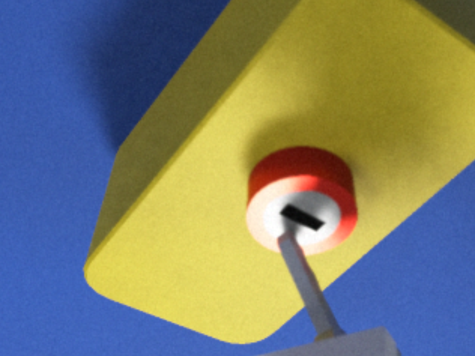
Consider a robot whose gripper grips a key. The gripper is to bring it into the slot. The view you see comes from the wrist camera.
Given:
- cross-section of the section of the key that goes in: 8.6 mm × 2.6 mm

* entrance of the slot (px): (302, 218)
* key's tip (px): (284, 234)
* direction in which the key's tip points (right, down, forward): [-0.42, -0.75, 0.51]
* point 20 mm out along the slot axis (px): (307, 305)
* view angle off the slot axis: 46 degrees
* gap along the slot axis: 1.0 mm
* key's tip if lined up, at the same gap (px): (302, 221)
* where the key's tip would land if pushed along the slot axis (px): (284, 230)

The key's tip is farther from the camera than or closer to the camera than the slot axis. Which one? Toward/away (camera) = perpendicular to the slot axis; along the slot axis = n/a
farther

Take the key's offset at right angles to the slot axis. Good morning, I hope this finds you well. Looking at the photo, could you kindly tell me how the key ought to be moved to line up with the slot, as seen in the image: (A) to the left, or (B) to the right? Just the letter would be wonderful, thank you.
B

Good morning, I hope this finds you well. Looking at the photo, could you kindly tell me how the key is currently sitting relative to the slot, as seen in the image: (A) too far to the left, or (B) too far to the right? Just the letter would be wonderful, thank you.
A

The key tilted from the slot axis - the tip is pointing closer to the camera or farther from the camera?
closer

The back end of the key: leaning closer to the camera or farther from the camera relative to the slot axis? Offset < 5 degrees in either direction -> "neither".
farther

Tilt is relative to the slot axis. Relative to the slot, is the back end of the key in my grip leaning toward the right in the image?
Yes

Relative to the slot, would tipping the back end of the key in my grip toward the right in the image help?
No

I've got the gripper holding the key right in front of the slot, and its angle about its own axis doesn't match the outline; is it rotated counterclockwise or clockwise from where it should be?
It's rotated 29° clockwise from where it should be.

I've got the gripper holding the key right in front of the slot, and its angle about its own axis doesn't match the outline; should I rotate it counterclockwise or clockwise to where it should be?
Rotate it 29° counterclockwise.
